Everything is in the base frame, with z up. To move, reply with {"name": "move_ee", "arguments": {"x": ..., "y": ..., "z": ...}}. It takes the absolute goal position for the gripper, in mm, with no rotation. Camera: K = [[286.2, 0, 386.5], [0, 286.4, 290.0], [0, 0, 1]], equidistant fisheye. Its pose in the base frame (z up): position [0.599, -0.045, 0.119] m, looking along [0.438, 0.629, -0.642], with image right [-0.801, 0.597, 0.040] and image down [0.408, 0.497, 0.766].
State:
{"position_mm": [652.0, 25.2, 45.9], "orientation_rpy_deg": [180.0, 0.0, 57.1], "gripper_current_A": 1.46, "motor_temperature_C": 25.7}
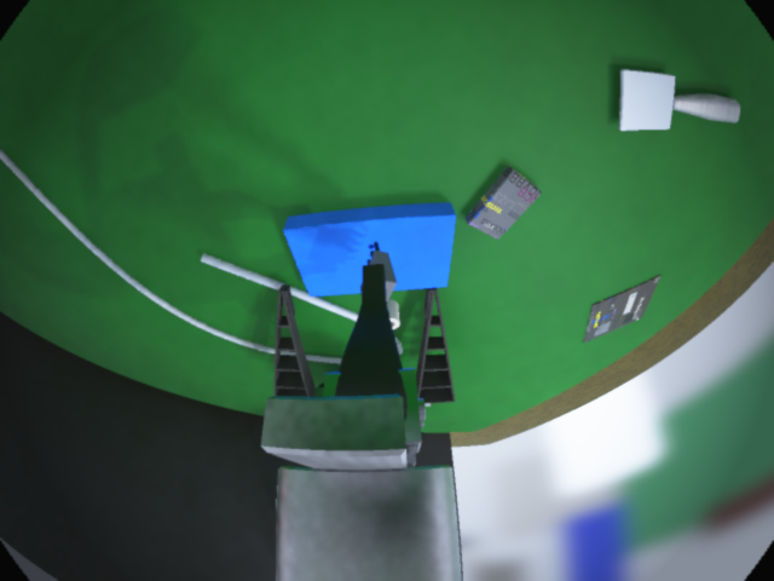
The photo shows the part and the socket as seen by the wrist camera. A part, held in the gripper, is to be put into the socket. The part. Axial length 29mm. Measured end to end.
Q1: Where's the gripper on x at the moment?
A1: 652.0 mm
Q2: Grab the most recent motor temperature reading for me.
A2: 25.7 C
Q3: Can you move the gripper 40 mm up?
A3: {"name": "move_ee", "arguments": {"x": 652.0, "y": 25.2, "z": 85.9}}
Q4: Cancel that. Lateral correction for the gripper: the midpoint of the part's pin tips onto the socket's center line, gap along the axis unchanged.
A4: {"name": "move_ee", "arguments": {"x": 656.1, "y": 31.9, "z": 45.9}}
